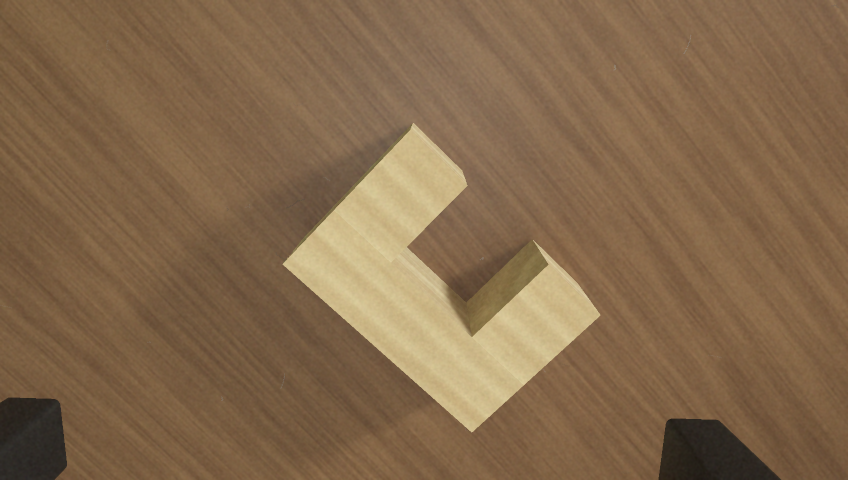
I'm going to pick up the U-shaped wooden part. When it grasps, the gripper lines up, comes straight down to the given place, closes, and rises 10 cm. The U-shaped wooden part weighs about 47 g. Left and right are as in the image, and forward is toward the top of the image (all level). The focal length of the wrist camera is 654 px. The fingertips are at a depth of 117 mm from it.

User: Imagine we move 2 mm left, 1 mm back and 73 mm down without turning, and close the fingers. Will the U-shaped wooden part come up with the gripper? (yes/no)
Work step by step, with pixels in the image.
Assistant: Open fingertips: [193, 304] and [565, 316]
Their height above the table: 21 mm
Way in: a finger hits the U-shaped wooden part at [575, 302].
Answer: no

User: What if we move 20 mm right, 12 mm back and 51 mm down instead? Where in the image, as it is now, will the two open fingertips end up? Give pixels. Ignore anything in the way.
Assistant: [253, 373] and [665, 386]
